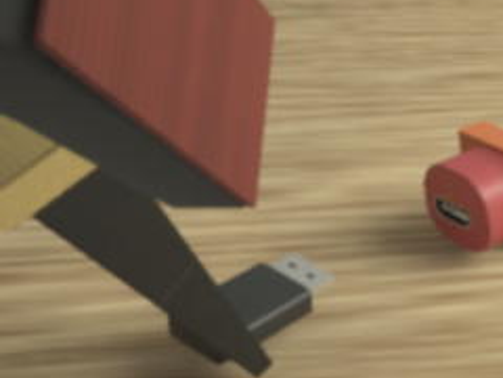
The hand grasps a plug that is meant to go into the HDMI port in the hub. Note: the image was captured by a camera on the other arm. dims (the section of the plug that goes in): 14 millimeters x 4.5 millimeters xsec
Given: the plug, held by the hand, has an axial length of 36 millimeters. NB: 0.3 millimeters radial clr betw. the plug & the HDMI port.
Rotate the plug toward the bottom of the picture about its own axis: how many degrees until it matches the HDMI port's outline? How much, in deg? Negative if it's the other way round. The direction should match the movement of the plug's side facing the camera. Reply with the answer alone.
-10
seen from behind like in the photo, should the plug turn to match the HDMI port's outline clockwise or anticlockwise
anticlockwise
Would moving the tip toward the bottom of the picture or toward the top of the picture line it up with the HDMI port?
down
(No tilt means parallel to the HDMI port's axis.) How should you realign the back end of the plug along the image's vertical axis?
Tilt it up
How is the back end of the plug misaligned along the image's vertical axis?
Tilted down
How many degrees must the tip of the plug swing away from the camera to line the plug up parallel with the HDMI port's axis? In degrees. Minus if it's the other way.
-10
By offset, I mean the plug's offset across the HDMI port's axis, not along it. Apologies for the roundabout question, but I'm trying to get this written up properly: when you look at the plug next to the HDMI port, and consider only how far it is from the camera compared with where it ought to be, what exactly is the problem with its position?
It's too far from the camera
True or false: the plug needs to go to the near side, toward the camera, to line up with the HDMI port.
True
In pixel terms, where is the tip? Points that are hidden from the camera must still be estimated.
(314, 270)
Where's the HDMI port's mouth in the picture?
(452, 213)
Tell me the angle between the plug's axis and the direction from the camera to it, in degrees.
57
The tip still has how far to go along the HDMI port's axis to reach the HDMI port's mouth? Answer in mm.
42 mm
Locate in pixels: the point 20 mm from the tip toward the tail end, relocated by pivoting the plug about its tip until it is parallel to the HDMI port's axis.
(241, 303)
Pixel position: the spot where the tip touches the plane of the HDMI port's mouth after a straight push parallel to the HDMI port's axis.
(445, 211)
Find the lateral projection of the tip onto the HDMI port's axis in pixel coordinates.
(321, 272)
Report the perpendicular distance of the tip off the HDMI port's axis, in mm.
3
